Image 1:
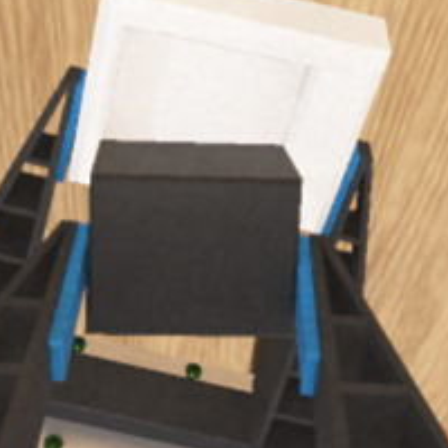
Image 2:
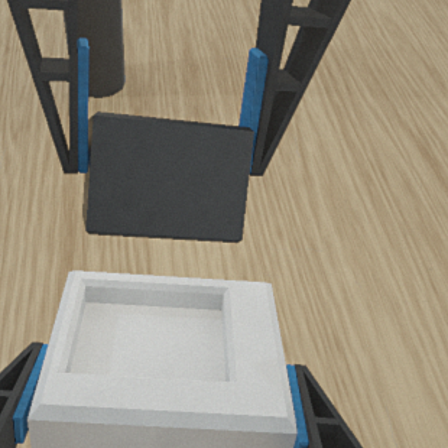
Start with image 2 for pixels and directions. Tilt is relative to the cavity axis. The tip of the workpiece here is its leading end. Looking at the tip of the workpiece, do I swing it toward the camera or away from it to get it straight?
Away

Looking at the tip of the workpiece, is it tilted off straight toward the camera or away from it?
Toward

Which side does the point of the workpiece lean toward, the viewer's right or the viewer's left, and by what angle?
The viewer's left, 1.9°

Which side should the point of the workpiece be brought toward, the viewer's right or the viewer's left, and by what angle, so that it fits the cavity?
The viewer's right, 1.9°
